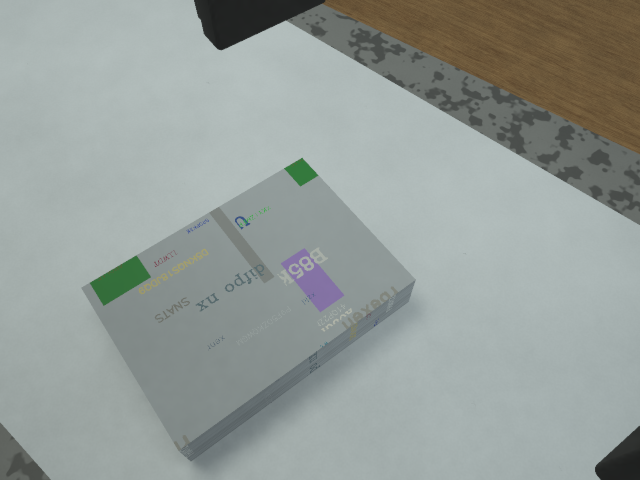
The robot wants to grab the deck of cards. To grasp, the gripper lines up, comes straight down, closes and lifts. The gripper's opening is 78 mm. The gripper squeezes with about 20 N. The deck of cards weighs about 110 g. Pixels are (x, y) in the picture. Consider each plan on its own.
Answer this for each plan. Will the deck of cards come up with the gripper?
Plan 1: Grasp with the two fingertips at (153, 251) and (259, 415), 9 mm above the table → Yes
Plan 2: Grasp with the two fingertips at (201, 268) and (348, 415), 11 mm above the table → No
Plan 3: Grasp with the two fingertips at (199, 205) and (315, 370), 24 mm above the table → No
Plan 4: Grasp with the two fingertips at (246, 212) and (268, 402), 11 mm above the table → No
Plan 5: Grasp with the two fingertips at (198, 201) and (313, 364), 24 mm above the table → No
